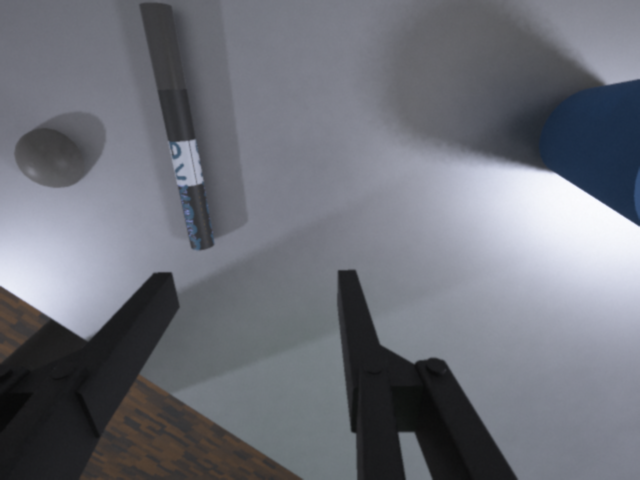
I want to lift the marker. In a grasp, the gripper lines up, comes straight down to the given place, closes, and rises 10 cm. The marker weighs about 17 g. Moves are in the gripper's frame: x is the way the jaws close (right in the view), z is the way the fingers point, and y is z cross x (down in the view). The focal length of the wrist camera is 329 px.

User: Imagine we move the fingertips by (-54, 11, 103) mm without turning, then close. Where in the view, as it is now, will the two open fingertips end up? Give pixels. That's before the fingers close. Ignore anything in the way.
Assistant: (157, 220) and (249, 219)

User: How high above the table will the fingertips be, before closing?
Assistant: 6 mm

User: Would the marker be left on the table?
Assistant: No.
